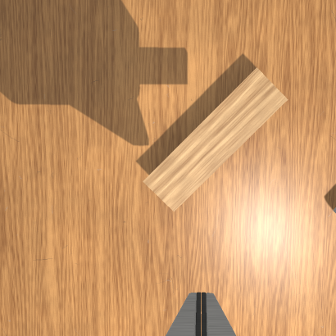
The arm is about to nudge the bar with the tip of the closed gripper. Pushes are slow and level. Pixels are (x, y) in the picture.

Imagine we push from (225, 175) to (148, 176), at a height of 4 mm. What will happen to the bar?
It slides, and turns clockwise by about 25° (seen from above).
